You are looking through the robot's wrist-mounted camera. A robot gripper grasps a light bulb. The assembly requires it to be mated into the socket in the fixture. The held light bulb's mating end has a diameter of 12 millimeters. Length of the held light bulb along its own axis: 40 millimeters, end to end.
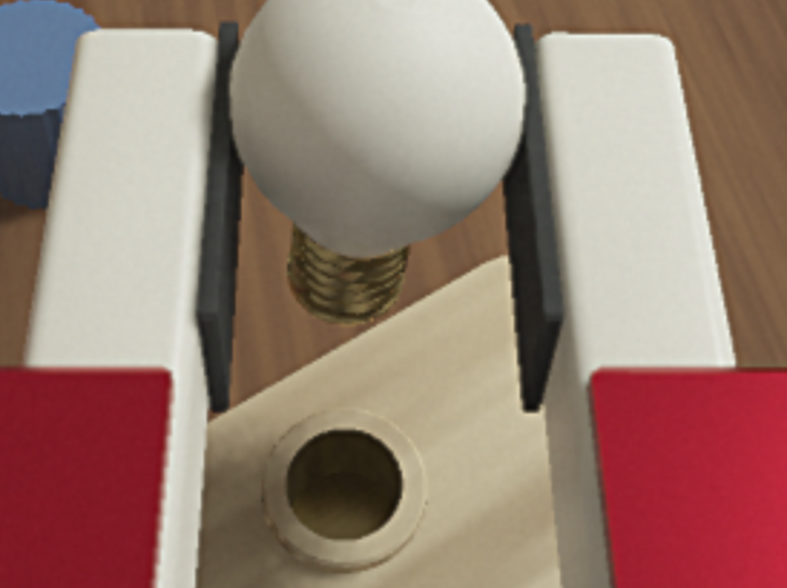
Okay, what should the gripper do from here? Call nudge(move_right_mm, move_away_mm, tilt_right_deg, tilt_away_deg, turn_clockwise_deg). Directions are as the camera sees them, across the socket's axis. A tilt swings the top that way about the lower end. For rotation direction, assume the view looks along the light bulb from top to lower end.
nudge(0.4, -10.6, -6, -4, 0)

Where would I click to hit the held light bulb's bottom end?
(344, 278)

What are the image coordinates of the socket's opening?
(344, 483)

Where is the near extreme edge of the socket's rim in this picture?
(343, 541)

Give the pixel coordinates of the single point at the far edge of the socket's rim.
(345, 428)

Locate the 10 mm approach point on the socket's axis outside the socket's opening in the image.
(345, 444)

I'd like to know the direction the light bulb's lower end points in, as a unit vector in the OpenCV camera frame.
[-0.12, 0.69, 0.71]

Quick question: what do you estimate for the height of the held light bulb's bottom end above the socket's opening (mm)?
25.6 mm

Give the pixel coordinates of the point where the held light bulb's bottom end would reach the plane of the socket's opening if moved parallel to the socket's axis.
(342, 394)

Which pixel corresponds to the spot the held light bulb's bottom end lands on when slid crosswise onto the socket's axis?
(346, 373)
